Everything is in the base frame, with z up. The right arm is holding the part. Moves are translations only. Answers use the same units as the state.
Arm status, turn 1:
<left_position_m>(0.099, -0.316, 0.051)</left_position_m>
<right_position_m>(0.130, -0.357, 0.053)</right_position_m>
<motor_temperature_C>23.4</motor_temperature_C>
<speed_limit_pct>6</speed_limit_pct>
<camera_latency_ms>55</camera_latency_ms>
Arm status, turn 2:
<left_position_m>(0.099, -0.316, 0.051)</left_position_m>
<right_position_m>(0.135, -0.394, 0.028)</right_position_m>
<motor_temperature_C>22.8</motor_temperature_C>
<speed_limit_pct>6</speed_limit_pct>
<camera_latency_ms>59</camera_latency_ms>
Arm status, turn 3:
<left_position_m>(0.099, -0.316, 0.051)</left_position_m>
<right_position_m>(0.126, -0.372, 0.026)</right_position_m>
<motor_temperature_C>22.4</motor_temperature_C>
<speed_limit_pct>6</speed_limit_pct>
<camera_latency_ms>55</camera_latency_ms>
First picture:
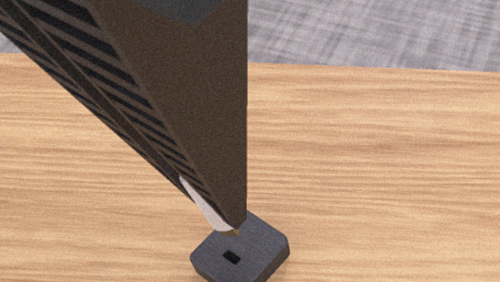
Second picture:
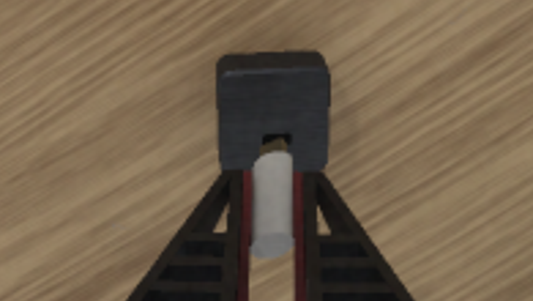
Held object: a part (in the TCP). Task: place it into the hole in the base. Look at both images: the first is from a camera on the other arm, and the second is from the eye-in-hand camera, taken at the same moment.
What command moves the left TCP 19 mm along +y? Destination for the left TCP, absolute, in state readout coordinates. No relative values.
(0.099, -0.297, 0.051)
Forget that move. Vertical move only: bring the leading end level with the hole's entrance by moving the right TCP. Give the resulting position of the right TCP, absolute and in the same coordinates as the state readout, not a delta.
(0.126, -0.372, 0.019)
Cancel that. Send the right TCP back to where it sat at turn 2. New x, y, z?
(0.135, -0.394, 0.028)
